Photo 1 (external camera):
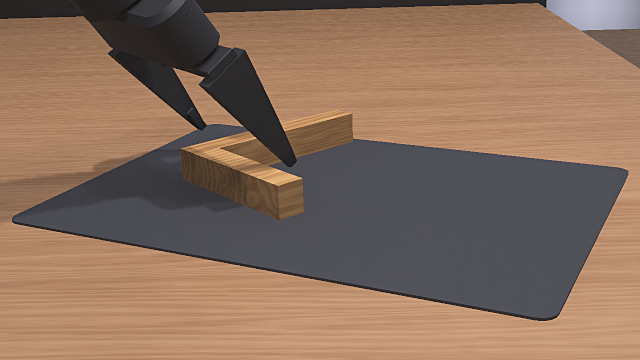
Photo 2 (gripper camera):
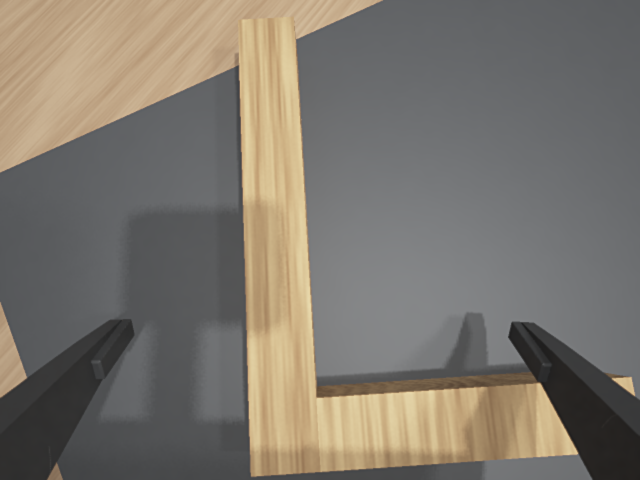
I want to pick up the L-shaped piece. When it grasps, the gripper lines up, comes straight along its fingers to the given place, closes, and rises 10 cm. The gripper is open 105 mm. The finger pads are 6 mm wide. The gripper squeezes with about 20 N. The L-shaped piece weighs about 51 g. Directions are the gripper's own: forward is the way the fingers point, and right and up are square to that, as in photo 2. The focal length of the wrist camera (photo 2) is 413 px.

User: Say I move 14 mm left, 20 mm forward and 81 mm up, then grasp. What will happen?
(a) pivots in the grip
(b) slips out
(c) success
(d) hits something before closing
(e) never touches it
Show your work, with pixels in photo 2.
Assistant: Open fingertips: (51, 4) and (478, 5)
Their height above the table: 50 mm
Way in: clear.
Between the pads: nothing. They close 34 mm short of it.
Answer: e
